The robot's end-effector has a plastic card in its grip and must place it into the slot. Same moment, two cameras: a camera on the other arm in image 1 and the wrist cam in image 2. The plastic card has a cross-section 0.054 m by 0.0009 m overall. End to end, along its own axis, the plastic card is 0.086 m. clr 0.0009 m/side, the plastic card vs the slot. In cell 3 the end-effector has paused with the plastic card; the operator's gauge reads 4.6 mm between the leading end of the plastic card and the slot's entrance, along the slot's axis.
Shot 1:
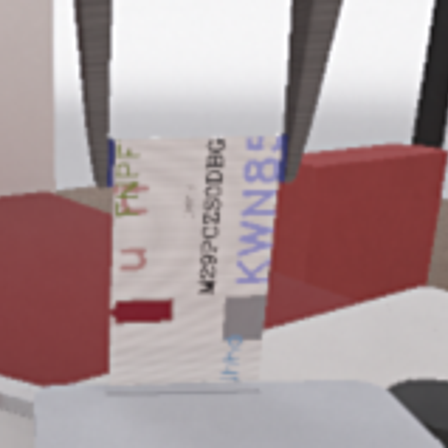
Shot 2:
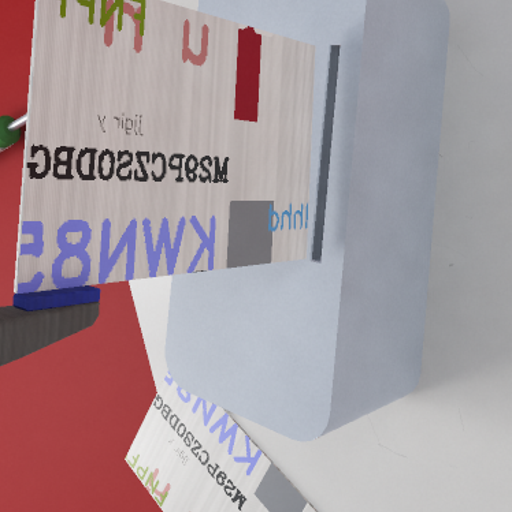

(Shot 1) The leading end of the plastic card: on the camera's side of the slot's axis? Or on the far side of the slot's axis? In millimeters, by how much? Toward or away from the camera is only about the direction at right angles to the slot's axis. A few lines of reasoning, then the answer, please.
Shot 1: leading end at [184, 382], slot at [182, 392]
Shot 2: leading end at [309, 151], slot at [325, 152]
Let g be the gap along the axis, d the offset away from shot 1's camera, and s the offset to the right in shot 1
s ≈ 0.4 mm
In shot 1 it looks 3.4 mm out along the axis: 0.9 g + 0.44 d = 3.4
In shot 2 it looks 3.8 mm out along the axis: 0.51 g - 0.84 d + 0.2 s = 3.8
Solving: g = 4.6 mm, d = -1.6 mm
So: Camera's side, 1.6 mm
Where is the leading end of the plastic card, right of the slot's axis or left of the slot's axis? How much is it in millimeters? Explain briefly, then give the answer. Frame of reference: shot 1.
Leading end at [184, 382], slot at [182, 392]
Gap along the axis ≈ 4.6 mm
Pushed straight in, it lands at [183, 394]
Its miss has a component of 1.2 px right
Scale that way ≈ 2.82 px/mm
Offset = 1.2 / 2.82 = 0.4 mm
So: Right, 0.4 mm
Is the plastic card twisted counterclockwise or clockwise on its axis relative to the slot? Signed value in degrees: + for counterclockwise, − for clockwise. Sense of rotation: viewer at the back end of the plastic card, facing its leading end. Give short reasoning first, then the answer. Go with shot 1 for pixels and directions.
Across its leading end, its midline runs from [113, 385] to [254, 379]
Matched to the slot, that would run from [112, 384] to [255, 381]
So it's rolled about 3° counterclockwise
So: 3
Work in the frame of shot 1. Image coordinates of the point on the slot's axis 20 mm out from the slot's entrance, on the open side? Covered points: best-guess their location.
[185, 340]
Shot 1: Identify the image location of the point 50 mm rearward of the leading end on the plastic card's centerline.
[192, 246]
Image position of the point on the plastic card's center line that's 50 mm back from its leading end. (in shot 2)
[176, 139]
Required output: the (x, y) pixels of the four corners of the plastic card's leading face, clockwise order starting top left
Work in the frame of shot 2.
[312, 51], [315, 51], [307, 253], [304, 252]
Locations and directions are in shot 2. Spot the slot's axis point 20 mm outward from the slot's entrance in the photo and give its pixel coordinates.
[280, 148]
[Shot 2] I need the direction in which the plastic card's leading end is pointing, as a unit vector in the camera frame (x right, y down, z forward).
[0.69, 0.10, 0.72]
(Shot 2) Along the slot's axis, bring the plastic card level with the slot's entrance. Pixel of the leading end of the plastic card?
[319, 151]
